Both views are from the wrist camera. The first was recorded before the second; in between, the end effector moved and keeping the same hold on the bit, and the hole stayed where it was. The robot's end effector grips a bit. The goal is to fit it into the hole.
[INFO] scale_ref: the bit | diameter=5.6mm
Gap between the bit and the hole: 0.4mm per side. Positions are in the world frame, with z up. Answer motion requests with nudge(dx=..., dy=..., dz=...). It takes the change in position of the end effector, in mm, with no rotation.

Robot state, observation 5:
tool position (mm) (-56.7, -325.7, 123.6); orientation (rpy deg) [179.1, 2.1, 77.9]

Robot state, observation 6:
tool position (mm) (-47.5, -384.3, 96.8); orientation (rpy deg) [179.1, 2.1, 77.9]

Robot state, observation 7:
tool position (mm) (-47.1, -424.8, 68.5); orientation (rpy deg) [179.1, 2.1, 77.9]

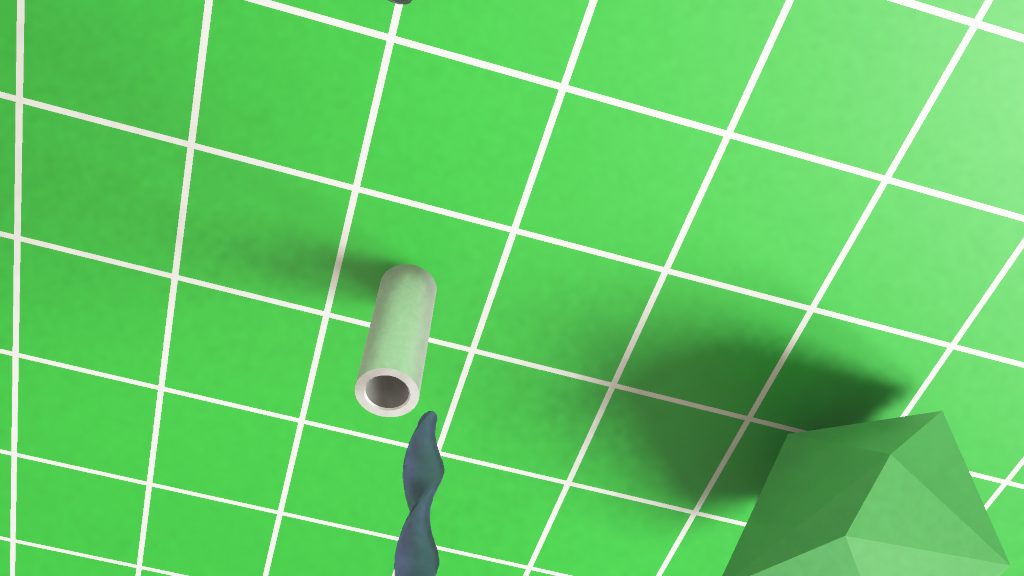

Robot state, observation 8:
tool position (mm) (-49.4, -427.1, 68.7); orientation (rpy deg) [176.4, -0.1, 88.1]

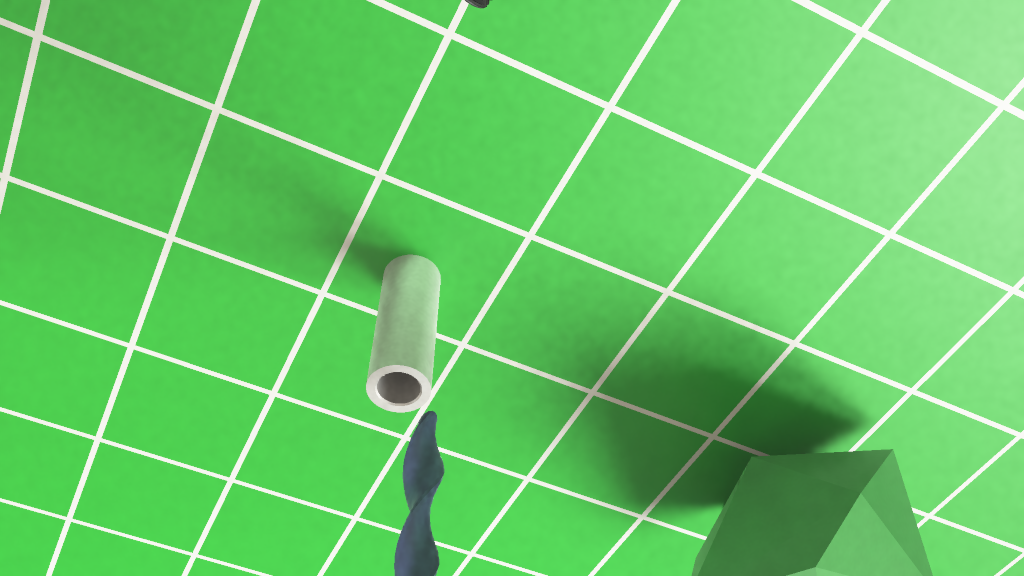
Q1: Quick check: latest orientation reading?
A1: [176.4, -0.1, 88.1]

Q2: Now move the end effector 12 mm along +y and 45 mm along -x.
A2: nudge(dx=-45.0, dy=12.0, dz=0.0)

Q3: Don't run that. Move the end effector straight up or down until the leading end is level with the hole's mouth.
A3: nudge(dx=0.0, dy=0.0, dz=-6.8)
